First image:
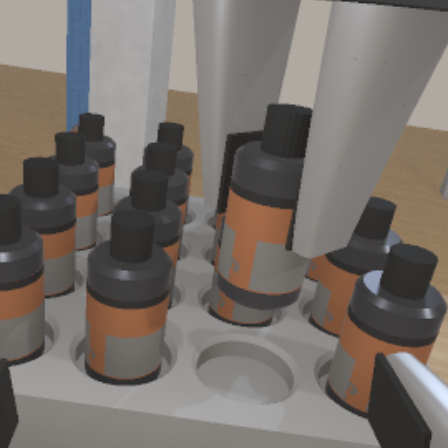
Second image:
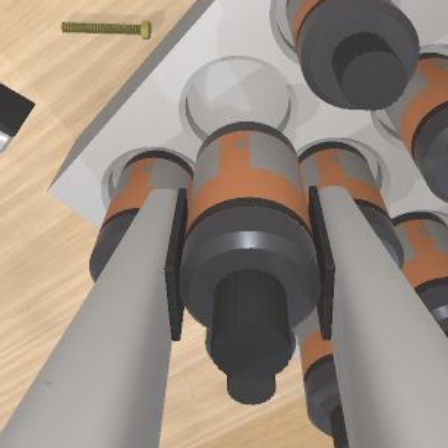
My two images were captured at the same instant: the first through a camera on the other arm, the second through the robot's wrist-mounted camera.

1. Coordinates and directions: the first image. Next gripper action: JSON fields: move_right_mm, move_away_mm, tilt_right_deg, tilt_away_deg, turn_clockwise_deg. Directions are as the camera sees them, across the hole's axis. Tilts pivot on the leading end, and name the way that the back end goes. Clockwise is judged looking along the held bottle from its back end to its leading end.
{"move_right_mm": 1.3, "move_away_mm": -2.2, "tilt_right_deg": 0, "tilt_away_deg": 0, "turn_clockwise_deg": 0}
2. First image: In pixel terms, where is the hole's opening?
[245, 365]
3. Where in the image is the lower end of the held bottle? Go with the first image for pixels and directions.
[256, 290]
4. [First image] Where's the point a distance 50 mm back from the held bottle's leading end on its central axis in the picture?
[286, 137]
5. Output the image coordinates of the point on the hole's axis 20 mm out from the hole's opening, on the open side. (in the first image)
[255, 316]
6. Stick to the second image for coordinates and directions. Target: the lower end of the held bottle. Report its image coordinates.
[246, 162]
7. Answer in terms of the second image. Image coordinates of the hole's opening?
[237, 111]
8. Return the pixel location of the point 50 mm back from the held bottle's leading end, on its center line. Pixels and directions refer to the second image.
[250, 314]
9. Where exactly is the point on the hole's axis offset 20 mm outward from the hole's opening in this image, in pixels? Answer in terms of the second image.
[237, 143]
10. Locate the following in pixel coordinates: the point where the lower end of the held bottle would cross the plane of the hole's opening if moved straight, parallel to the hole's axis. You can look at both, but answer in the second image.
[245, 113]
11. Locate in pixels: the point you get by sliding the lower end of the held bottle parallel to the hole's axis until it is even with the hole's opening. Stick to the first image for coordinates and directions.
[242, 361]
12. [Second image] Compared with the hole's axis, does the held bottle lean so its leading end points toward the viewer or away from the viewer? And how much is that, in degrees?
toward, 0.1°
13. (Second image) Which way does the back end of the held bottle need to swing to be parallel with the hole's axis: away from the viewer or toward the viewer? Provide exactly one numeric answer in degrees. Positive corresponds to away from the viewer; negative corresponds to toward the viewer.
-0.1
